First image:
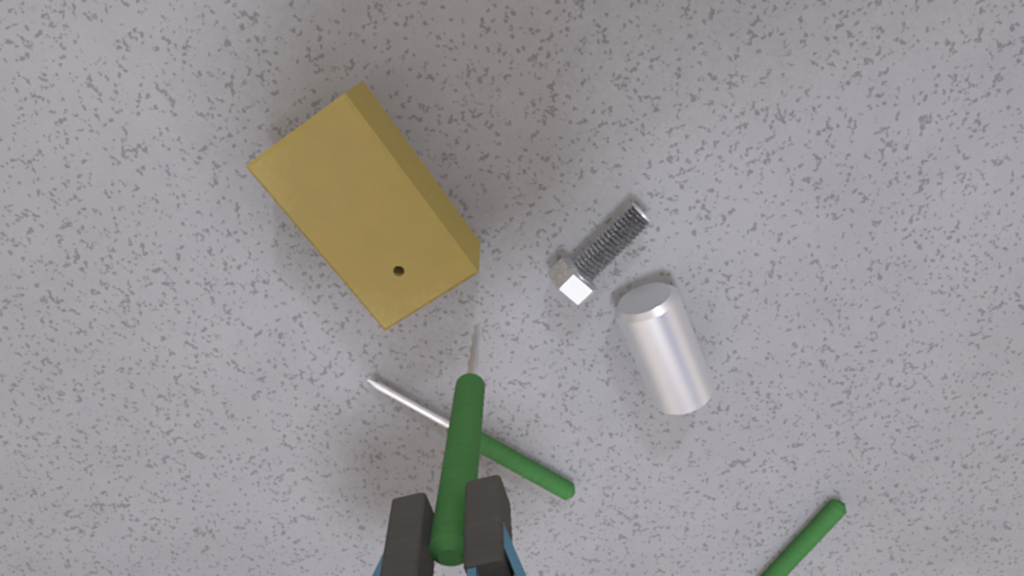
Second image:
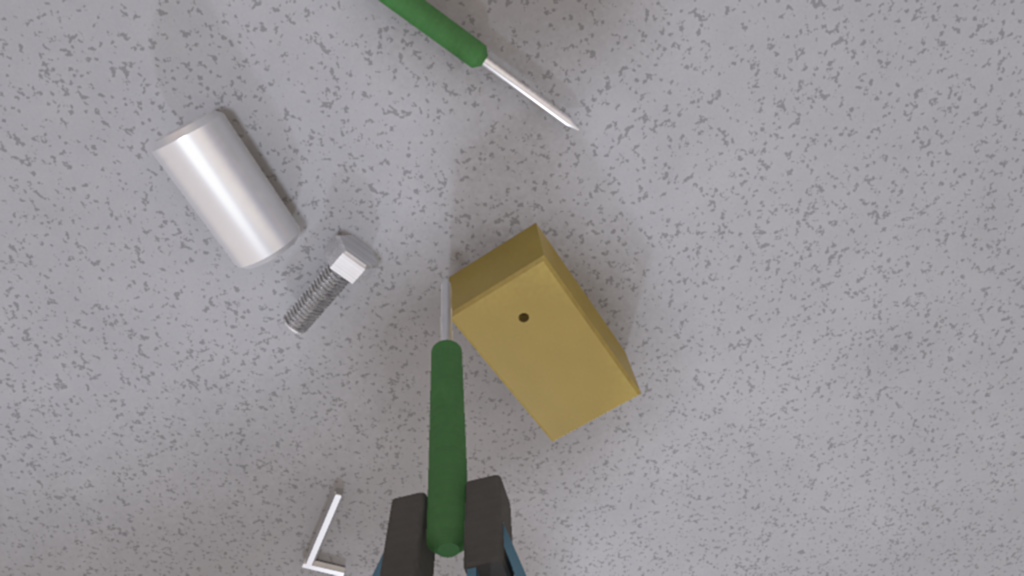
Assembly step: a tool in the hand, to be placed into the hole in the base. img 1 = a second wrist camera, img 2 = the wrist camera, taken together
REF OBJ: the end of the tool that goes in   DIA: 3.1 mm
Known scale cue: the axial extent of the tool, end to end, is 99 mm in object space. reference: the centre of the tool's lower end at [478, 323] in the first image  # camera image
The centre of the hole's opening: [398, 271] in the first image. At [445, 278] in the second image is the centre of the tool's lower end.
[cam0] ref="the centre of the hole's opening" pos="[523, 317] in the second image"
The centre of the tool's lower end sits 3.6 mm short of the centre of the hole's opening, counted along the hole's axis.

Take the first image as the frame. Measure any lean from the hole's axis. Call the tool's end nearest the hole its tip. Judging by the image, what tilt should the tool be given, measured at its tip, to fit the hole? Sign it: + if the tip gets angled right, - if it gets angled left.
-2°
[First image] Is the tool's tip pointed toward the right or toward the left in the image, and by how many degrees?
Toward the right, 2°
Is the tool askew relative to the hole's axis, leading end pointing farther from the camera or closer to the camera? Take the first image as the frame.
farther
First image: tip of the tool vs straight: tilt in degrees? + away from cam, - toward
+2°
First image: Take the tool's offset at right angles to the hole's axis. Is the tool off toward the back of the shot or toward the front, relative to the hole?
Toward the back
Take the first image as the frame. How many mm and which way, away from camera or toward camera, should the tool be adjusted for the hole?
11.7 mm toward the camera.
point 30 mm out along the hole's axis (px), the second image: [531, 370]
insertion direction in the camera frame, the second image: [-0.06, -0.46, 0.88]
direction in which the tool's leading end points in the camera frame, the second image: [-0.09, -0.50, 0.86]
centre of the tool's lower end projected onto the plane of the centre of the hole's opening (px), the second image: [446, 272]
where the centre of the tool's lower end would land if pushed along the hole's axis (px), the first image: [478, 318]
